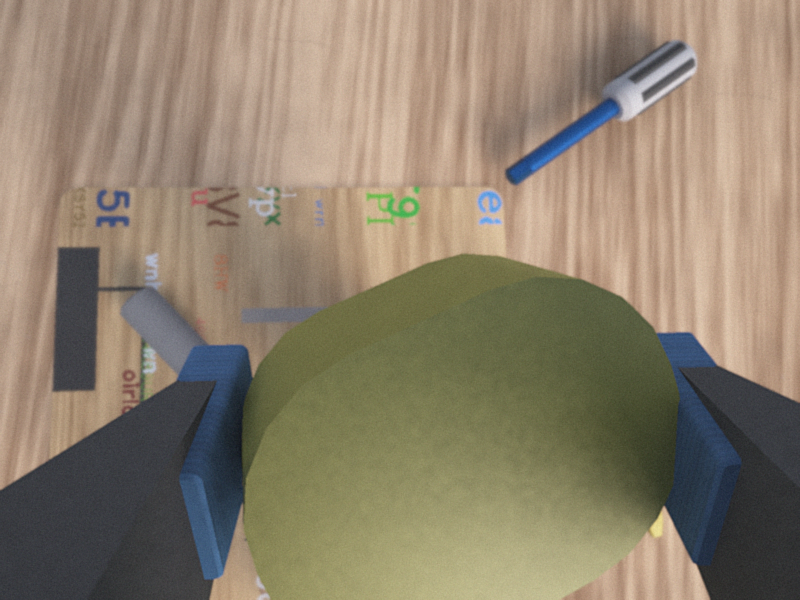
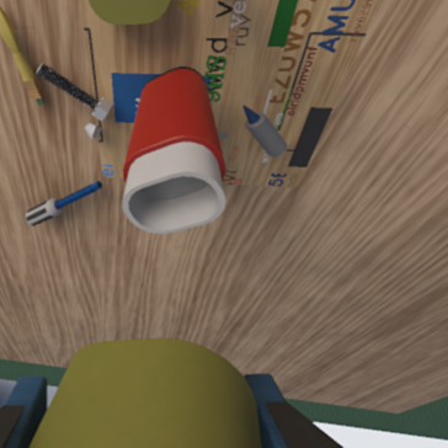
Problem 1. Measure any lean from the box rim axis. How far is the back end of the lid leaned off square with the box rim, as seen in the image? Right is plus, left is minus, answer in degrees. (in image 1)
9°
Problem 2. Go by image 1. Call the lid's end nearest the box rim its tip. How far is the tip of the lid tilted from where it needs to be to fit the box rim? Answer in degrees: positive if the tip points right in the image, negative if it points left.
-9°
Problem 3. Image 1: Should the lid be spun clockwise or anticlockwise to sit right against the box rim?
anticlockwise
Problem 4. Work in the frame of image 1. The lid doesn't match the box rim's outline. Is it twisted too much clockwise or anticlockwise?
clockwise
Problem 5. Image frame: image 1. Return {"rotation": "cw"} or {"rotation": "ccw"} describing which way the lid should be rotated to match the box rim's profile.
{"rotation": "ccw"}
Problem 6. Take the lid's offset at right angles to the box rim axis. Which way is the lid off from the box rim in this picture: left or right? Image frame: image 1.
right
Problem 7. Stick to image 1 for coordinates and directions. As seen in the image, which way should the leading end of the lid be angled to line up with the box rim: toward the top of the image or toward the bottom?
bottom
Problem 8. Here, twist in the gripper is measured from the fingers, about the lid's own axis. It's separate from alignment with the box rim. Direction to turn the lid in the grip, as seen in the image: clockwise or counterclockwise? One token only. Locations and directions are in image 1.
clockwise
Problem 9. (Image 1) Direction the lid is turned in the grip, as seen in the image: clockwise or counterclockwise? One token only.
counterclockwise
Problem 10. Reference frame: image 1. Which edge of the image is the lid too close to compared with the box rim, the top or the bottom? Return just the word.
top
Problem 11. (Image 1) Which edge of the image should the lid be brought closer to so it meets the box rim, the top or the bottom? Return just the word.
bottom
